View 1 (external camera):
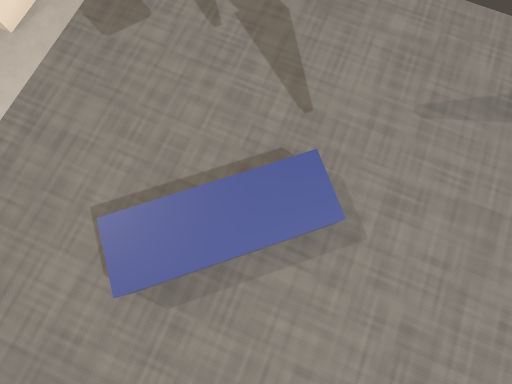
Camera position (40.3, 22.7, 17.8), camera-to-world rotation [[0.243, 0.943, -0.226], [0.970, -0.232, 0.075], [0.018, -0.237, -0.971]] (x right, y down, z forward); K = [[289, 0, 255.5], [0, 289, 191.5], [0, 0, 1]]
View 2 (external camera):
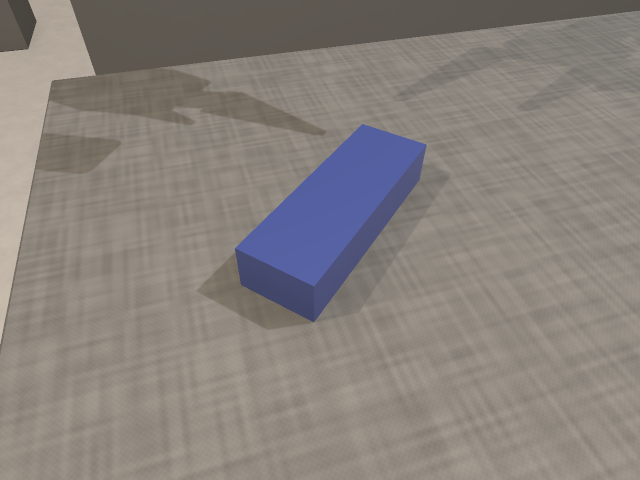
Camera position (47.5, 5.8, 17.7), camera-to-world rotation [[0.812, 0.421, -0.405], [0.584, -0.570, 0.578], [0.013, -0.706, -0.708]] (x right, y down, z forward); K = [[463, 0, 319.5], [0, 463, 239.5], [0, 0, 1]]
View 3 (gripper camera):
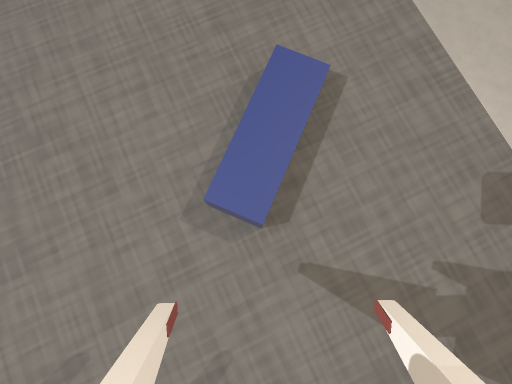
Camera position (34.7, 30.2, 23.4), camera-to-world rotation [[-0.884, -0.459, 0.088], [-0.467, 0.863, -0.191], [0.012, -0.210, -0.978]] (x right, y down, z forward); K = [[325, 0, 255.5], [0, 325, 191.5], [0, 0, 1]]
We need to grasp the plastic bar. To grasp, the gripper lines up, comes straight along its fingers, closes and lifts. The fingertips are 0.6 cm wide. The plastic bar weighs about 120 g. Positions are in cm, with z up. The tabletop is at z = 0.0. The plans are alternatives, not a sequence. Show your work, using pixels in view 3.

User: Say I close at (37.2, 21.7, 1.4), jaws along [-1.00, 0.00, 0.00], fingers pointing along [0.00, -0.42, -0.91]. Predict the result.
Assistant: Open fingertips: (226, 112) and (328, 163)
Their height above the table: 1.4 cm
Way in: clear.
The fingers overlap it by 1.5 cm from their tips.
Width at the pads: 4.2 cm
Once gripped, the pads press on it head-on.
Weight: about 120 g
Center of mass: (269, 136)
The pads can hold that.
Answer: It's held firmly, and lifts cleanly.

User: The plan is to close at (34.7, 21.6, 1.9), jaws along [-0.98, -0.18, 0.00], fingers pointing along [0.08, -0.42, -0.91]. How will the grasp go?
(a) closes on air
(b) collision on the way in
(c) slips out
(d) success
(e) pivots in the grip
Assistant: Open fingertips: (253, 132) and (366, 166)
Their height above the table: 1.9 cm
Way in: a finger hits the plastic bar at (250, 136).
Answer: b

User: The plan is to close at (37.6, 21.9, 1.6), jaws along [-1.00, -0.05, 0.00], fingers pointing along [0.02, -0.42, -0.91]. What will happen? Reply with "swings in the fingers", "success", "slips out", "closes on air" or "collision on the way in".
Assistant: Open fingertips: (218, 112) and (323, 159)
Their height above the table: 1.6 cm
Way in: clear.
The fingers overlap it by 1.2 cm from their tips.
Width at the pads: 4.1 cm
Once gripped, the pads press on it head-on.
Weight: about 120 g
Center of mass: (269, 136)
The pads can hold that.
Answer: success

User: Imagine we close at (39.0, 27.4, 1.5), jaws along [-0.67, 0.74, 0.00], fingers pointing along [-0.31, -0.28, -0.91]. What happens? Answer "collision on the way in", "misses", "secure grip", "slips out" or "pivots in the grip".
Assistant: Open fingertips: (203, 140) and (229, 254)
Their height above the table: 1.5 cm
Way in: clear.
The fingers overlap it by 1.3 cm from their tips.
They meet a corner or a slope.
That's too steep for friction to hold.
Answer: slips out

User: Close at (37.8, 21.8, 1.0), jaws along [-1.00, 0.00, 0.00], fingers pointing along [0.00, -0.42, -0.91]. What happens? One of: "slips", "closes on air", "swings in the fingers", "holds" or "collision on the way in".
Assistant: Open fingertips: (219, 112) and (319, 162)
Their height above the table: 1.0 cm
Way in: clear.
The fingers overlap it by 1.8 cm from their tips.
Width at the pads: 4.2 cm
Once gripped, the pads press on it about 5° from head-on.
Weight: about 120 g
Center of mass: (269, 136)
The pads can hold that.
Answer: holds
